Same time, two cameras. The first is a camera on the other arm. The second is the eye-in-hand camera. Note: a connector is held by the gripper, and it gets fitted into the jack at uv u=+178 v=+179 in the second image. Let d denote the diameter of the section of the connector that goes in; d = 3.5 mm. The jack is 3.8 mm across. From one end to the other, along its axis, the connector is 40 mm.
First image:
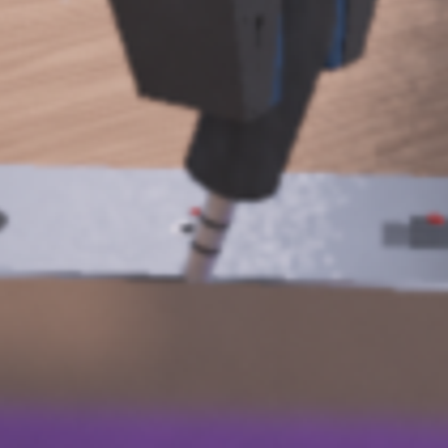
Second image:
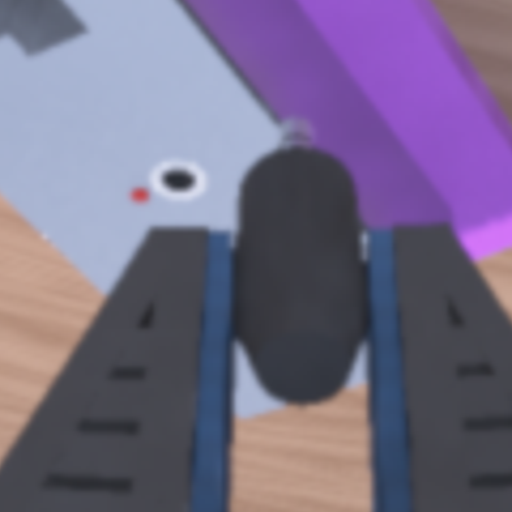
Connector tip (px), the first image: x=195, y=276
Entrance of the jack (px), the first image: x=195, y=229
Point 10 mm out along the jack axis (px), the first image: x=195, y=147
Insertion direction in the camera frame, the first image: [0.00, 0.91, 0.41]
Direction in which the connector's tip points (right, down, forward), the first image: [-0.28, 0.78, 0.56]
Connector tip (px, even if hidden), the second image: x=295, y=131
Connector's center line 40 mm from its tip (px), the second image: x=303, y=369
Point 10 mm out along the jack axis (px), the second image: x=171, y=253
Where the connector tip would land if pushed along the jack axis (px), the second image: x=295, y=127
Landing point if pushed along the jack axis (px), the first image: x=195, y=281

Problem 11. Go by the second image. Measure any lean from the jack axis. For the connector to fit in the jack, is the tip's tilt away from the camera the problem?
Yes

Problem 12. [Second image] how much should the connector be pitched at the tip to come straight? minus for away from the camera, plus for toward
+19.5°

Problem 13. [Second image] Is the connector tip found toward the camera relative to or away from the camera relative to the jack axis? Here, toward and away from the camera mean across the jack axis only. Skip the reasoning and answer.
Toward

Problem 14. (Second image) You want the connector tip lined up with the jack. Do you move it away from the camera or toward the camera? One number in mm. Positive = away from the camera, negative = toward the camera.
+8.5
